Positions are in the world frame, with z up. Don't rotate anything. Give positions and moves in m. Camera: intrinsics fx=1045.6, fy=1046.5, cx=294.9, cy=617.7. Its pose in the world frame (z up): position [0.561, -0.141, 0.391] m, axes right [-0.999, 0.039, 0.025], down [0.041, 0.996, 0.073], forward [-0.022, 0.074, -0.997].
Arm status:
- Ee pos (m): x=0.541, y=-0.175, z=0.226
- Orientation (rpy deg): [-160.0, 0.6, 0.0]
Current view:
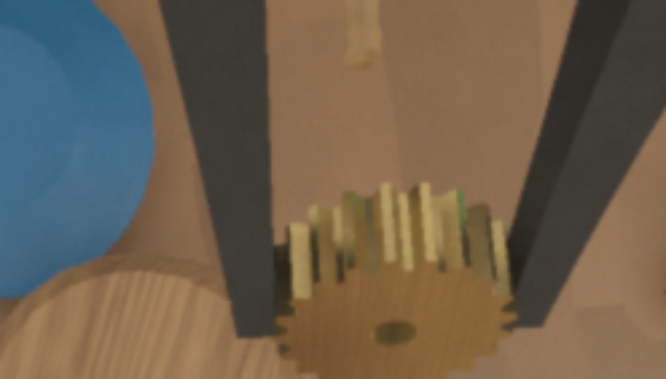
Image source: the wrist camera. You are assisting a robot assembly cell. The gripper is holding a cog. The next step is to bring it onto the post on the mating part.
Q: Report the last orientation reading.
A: [-160.0, 0.6, 0.0]

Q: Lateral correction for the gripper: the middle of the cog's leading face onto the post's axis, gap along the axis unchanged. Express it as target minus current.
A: x=0.003, y=0.000, z=0.002

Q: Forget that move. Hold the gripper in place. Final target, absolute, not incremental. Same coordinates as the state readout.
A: x=0.541, y=-0.175, z=0.226
